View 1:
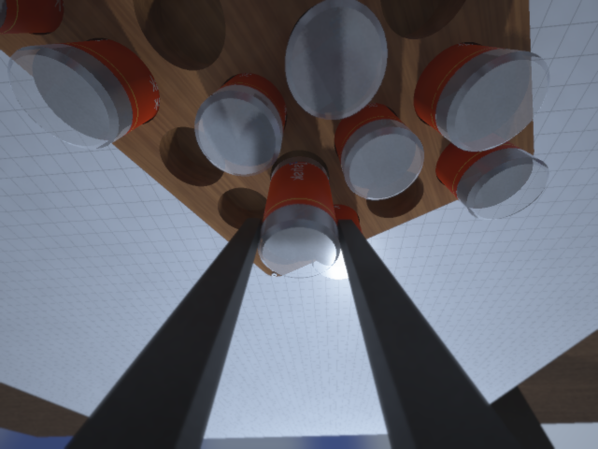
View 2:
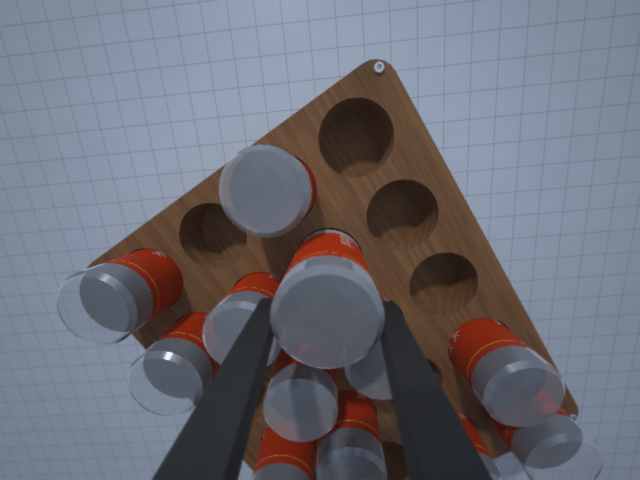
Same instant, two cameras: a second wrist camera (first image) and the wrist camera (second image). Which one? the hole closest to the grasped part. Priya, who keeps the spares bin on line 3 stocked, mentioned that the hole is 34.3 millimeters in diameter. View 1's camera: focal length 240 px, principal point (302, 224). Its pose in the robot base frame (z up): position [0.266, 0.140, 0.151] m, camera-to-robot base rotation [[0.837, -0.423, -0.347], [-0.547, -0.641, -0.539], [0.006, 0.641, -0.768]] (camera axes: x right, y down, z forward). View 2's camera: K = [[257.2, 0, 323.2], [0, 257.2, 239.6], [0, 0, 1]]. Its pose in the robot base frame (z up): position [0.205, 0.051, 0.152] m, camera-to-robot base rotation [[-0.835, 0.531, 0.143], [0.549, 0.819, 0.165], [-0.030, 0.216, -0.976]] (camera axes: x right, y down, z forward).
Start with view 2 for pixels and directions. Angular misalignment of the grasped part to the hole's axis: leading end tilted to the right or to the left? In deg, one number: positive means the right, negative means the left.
0.0
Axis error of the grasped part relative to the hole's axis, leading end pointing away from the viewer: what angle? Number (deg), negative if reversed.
-0.2
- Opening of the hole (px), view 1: (299, 178)
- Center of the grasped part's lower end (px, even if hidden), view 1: (299, 181)
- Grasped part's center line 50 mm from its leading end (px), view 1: (299, 242)
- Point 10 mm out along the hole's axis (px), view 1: (299, 187)
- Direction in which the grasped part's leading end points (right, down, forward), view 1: [-0.01, -0.64, 0.77]
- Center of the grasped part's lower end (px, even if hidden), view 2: (328, 261)
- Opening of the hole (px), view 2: (329, 261)
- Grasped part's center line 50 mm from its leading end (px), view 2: (327, 310)
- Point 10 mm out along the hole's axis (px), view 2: (328, 267)
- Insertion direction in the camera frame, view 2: [0.03, -0.22, 0.98]
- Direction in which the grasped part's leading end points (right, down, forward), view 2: [0.03, -0.22, 0.98]
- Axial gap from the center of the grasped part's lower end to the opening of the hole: 2.5 mm
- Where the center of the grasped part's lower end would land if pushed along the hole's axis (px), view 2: (328, 259)
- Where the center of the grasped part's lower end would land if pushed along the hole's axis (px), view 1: (299, 179)
